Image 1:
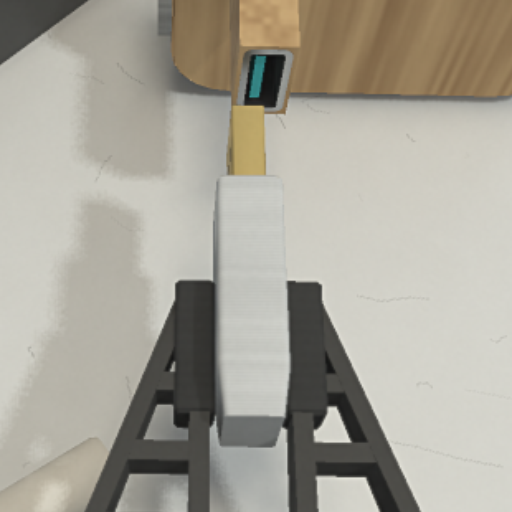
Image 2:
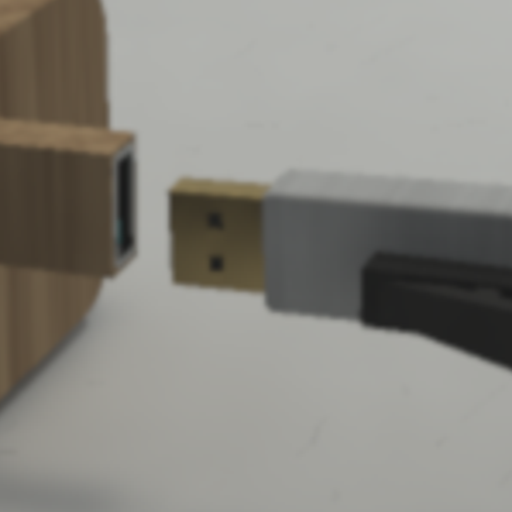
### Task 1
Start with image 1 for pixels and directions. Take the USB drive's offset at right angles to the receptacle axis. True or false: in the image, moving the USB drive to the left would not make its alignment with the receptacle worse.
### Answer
False
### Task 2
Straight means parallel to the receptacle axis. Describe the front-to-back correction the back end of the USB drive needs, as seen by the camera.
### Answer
Leaning away from the camera
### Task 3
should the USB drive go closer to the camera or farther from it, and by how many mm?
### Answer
closer to the camera, 1.0 mm
